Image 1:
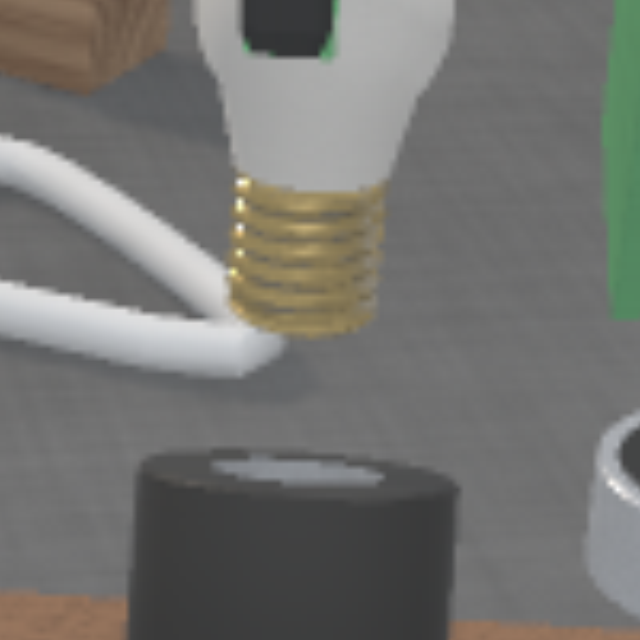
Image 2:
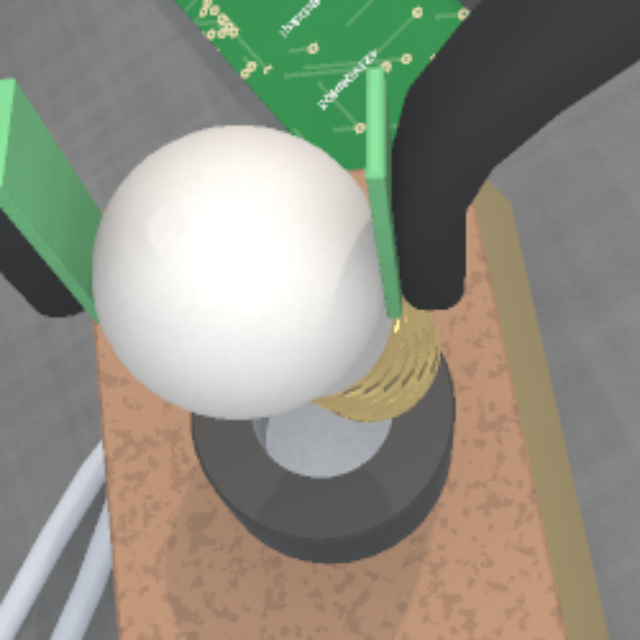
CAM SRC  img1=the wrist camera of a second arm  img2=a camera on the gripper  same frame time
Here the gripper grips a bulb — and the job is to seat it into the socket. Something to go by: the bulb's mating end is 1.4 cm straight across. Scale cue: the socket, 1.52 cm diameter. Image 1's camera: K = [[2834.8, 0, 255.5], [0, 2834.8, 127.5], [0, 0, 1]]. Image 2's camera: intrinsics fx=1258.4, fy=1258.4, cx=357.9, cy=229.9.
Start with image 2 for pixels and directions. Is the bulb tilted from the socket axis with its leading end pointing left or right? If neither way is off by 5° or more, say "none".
right

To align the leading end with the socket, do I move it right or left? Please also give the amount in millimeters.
6.4 mm left
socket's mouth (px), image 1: (298, 471)
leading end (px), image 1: (300, 308)
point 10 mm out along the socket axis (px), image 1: (305, 358)
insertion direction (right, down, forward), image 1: [-0.07, 1.00, 0.01]
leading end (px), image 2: (376, 353)
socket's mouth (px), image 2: (322, 406)
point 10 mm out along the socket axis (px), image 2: (314, 380)
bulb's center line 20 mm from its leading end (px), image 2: (288, 300)
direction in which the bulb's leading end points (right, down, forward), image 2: [0.38, 0.31, 0.88]
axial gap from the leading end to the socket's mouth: 13.9 mm
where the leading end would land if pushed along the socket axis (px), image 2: (380, 391)
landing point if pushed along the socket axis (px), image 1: (290, 461)
